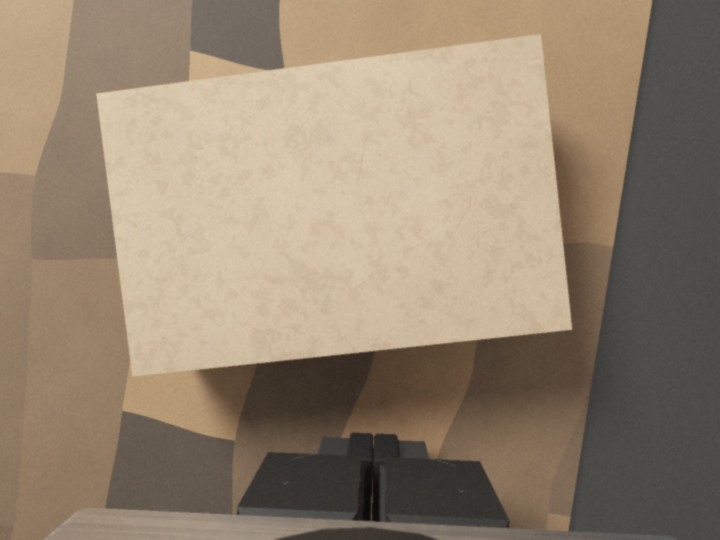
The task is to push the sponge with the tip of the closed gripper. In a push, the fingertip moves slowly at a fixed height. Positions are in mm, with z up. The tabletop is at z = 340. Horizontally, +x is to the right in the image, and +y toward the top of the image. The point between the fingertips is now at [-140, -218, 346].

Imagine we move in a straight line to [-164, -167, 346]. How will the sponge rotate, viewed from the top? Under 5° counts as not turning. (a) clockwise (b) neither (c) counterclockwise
a

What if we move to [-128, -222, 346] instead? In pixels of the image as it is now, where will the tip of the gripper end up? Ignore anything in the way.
[415, 487]

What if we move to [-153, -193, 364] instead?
[319, 403]
